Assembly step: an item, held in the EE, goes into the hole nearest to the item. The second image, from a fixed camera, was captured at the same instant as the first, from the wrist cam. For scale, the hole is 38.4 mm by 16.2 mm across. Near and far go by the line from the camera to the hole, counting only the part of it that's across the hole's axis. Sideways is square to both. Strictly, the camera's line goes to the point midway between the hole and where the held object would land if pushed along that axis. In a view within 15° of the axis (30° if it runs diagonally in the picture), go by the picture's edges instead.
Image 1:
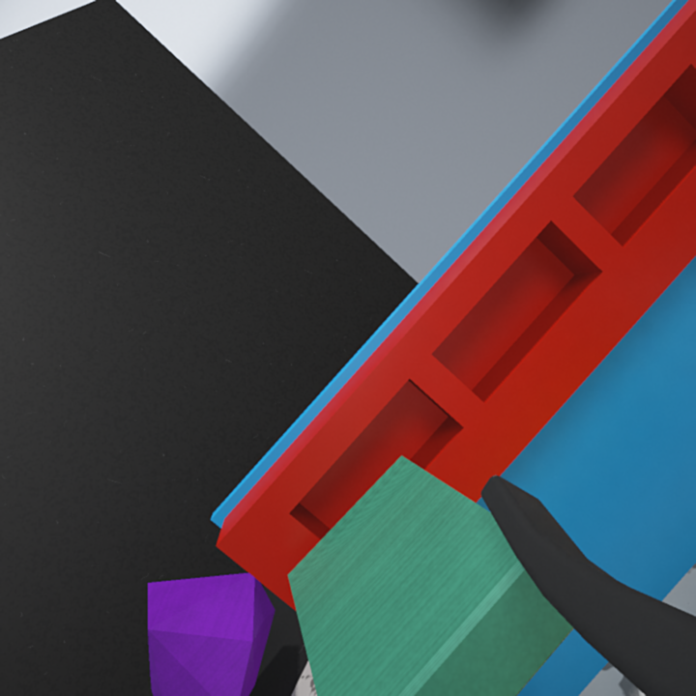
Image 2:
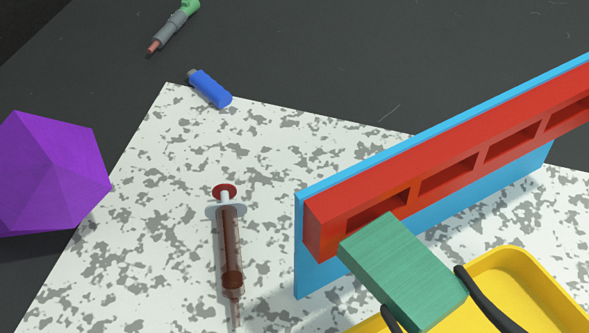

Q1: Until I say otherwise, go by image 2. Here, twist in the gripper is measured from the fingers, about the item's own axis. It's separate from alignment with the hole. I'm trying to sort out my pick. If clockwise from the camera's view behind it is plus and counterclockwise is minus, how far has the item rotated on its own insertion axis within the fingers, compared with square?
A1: 16.3°

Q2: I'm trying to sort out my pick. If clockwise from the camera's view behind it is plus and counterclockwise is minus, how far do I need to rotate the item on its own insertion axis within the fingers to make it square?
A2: -16.3°

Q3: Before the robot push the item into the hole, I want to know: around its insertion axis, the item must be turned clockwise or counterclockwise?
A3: Counterclockwise

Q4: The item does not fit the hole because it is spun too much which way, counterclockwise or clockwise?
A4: clockwise

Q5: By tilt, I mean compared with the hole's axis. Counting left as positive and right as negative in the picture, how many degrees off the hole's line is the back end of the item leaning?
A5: -5.4°

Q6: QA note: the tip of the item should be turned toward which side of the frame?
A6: Right

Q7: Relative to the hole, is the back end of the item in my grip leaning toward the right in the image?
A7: Yes

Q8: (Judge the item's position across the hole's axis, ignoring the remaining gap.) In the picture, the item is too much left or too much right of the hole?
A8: Too much left

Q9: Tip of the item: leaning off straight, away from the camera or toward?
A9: Toward

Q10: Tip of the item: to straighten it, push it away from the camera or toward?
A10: Away
